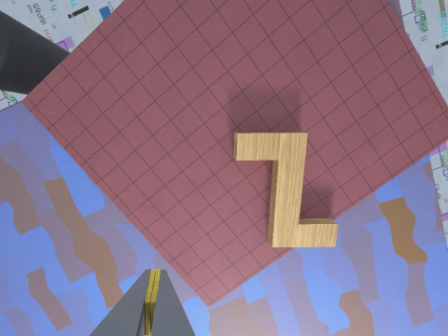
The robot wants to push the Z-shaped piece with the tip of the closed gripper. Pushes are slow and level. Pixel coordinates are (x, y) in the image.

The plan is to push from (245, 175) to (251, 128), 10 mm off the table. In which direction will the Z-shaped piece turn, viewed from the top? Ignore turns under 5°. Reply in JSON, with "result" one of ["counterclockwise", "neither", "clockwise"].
{"result": "clockwise"}
